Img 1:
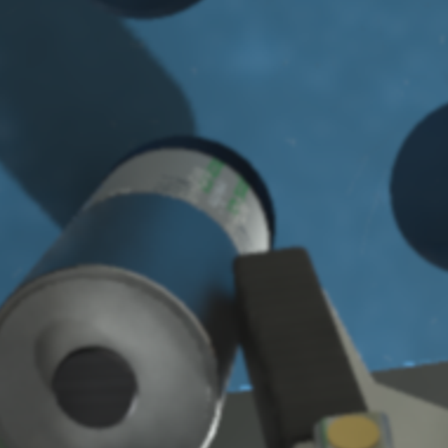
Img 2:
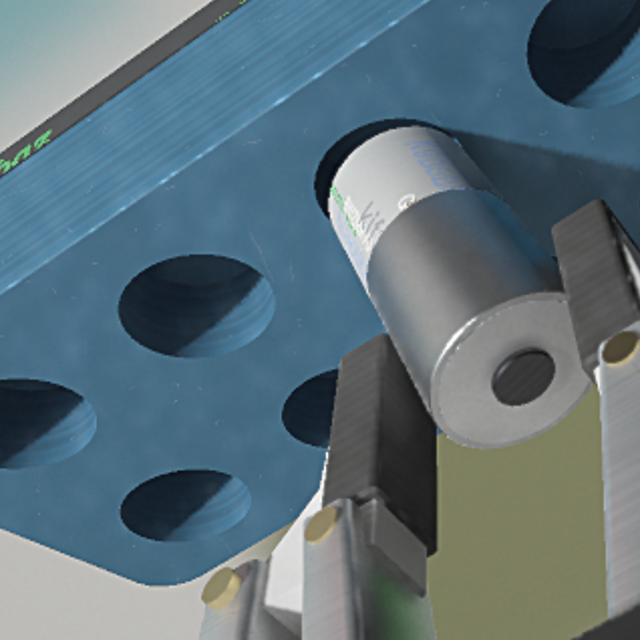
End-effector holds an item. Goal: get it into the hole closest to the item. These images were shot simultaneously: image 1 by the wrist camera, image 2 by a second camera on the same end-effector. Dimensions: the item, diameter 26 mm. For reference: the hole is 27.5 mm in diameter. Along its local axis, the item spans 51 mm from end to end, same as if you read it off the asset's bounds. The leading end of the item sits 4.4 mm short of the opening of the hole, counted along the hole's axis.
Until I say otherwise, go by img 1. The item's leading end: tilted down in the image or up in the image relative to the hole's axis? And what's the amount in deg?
up, 4°
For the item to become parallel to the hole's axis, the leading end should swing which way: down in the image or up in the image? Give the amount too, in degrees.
down, 4°
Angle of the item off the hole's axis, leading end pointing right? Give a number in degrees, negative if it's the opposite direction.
14
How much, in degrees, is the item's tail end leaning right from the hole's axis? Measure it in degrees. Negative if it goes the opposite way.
-14
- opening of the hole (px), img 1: (182, 228)
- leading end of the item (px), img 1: (176, 236)
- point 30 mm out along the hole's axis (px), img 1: (201, 286)
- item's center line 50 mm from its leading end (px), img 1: (96, 385)
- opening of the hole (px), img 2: (393, 181)
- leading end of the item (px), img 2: (402, 193)
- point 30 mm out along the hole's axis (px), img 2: (420, 305)
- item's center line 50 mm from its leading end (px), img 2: (521, 374)
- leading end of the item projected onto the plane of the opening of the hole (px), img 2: (398, 177)
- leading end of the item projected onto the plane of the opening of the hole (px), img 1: (174, 229)
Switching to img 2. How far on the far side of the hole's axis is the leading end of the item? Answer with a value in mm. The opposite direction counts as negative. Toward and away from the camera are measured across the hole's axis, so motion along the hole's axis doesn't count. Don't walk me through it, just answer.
-1
